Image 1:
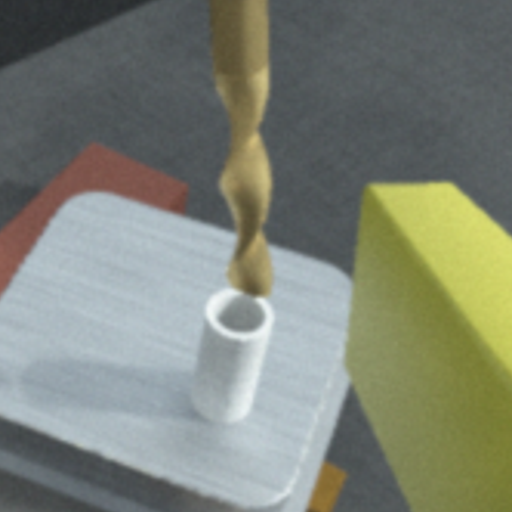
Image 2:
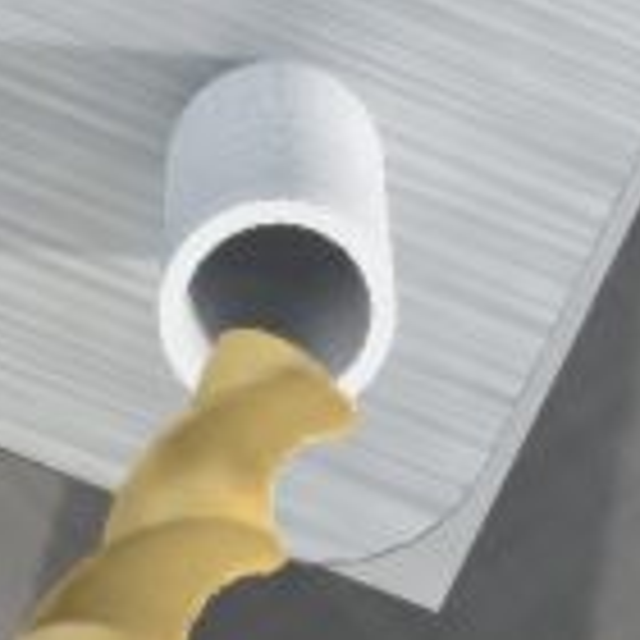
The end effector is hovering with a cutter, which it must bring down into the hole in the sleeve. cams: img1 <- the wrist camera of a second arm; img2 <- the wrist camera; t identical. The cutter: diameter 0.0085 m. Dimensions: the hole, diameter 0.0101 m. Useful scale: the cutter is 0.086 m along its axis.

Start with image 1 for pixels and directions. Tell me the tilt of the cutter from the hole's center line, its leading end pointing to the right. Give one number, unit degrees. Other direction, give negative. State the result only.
+11
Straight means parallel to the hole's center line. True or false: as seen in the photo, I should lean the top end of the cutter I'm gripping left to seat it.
False
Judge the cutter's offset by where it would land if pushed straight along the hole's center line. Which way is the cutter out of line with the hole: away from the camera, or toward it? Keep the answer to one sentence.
It is out of line toward the camera.
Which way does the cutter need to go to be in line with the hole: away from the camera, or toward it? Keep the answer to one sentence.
It needs to go away from the camera.
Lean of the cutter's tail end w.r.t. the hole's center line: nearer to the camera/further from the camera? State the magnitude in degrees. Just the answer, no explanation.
further, 1°
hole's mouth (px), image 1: (239, 313)
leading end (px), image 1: (249, 288)
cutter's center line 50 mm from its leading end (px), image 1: (239, 50)
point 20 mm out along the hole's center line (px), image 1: (257, 237)
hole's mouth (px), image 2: (276, 313)
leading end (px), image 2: (287, 383)
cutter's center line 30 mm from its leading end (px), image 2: (171, 574)
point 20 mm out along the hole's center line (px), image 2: (279, 448)
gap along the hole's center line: 8.1 mm
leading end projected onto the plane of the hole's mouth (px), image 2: (286, 330)
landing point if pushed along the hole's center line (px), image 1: (242, 317)
